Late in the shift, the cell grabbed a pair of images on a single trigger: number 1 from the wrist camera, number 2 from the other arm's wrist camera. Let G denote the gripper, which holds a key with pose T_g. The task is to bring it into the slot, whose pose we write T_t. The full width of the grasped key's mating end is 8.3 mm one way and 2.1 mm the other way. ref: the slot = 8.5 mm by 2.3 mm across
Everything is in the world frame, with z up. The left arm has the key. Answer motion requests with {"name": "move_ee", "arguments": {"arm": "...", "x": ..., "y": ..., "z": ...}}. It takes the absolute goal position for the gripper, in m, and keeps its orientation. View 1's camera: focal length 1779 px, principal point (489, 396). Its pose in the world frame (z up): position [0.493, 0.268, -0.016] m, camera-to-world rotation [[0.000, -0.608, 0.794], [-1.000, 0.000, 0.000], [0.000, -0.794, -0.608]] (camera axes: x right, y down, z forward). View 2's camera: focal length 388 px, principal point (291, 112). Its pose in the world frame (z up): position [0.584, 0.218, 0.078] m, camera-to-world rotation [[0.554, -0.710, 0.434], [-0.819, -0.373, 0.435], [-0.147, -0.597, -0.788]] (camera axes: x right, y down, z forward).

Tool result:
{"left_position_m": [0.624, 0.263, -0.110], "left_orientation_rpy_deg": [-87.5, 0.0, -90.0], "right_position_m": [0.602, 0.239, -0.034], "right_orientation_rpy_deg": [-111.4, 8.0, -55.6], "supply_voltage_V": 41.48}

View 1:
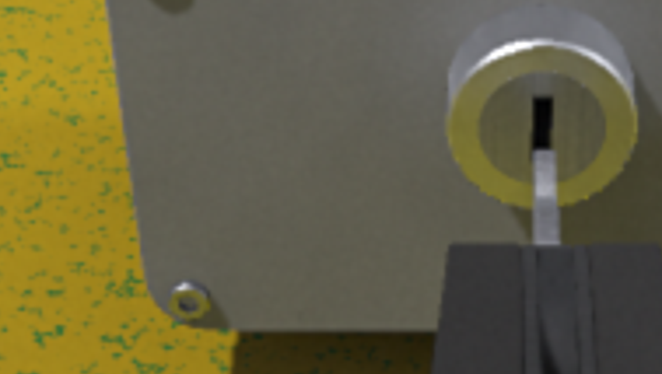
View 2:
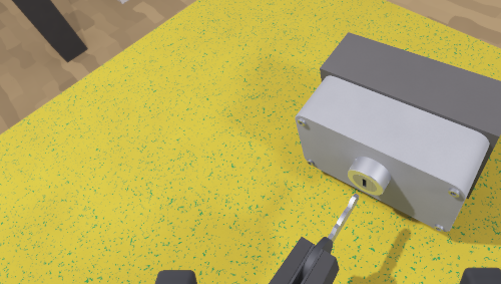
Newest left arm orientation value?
[-87.5, 0.0, -90.0]

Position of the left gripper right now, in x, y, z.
[0.624, 0.263, -0.110]

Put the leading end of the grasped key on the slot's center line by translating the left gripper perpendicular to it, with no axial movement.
{"name": "move_ee", "arguments": {"arm": "left", "x": 0.624, "y": 0.263, "z": -0.110}}

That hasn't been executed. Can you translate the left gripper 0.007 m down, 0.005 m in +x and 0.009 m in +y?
{"name": "move_ee", "arguments": {"arm": "left", "x": 0.629, "y": 0.272, "z": -0.117}}
